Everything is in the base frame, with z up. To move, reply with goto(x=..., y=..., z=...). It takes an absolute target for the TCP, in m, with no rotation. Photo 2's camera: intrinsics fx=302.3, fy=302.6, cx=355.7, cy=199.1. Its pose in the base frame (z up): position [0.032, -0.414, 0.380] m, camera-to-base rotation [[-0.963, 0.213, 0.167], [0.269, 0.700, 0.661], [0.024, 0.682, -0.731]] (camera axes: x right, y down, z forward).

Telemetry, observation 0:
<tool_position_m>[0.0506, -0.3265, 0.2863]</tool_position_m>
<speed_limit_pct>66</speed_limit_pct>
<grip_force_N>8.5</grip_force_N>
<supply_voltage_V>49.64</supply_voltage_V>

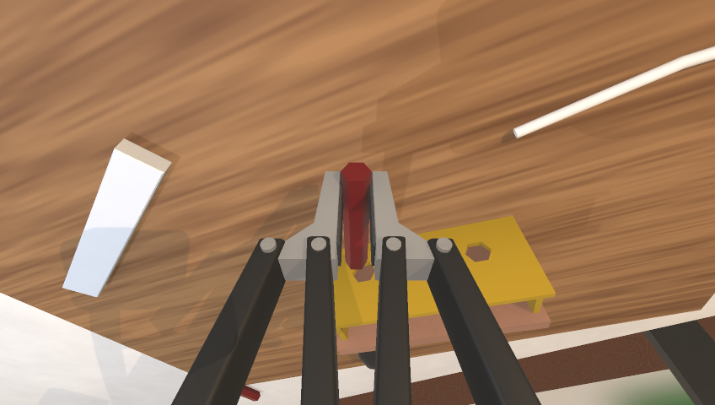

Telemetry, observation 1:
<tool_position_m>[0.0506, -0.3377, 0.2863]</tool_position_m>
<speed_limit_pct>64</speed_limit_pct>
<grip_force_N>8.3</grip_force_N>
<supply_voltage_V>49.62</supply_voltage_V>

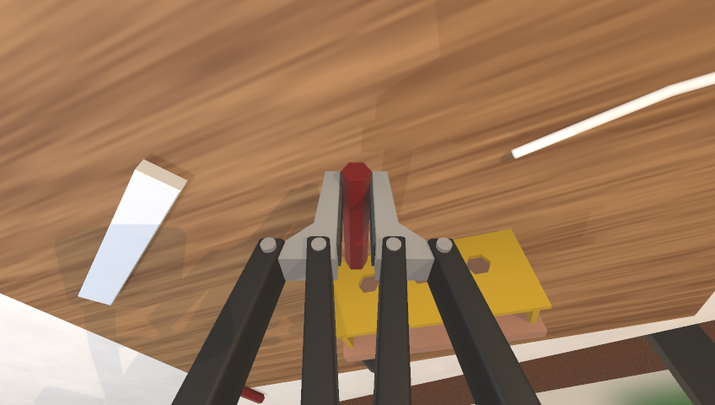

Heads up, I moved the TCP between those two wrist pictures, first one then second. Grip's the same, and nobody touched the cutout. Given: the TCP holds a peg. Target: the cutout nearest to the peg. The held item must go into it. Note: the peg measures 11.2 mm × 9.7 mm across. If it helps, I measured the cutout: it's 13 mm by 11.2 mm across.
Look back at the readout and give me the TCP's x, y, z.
[0.0506, -0.3377, 0.2863]
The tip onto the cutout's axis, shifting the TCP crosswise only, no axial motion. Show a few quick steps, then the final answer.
Now at [0.0506, -0.3377, 0.2863]
Move by [-0.0007, 0.0000, -0.0012]
x: 0.0506 - 0.0007 = 0.0499
y: -0.3377 + 0.0000 = -0.3377
z: 0.2863 - 0.0012 = 0.2851
Answer: goto(x=0.0499, y=-0.3377, z=0.2851)
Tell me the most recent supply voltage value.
49.62 V
